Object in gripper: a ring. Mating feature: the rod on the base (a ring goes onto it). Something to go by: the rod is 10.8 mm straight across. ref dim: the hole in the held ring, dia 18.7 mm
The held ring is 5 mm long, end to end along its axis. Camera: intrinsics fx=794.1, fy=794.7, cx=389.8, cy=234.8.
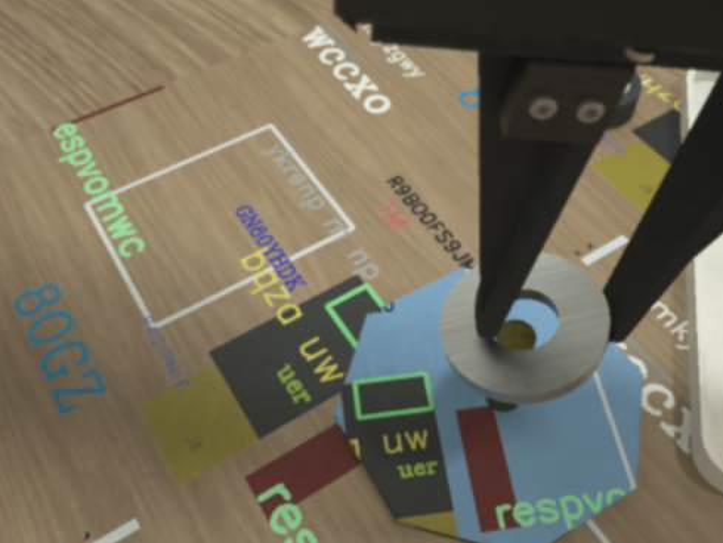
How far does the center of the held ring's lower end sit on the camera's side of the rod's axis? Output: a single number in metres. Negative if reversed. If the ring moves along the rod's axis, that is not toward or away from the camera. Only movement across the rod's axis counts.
0.0030
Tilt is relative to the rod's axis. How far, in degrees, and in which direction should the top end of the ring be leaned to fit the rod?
12° to the right
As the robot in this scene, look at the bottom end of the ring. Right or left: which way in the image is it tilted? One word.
right
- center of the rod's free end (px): x=516, y=335
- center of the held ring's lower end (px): x=524, y=328
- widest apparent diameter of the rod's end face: 40 px
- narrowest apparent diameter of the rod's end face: 33 px
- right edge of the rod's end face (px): x=536, y=340
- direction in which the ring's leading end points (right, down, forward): [0.21, 0.61, 0.76]
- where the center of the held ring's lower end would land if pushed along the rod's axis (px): x=519, y=346
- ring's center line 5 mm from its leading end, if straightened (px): x=526, y=318
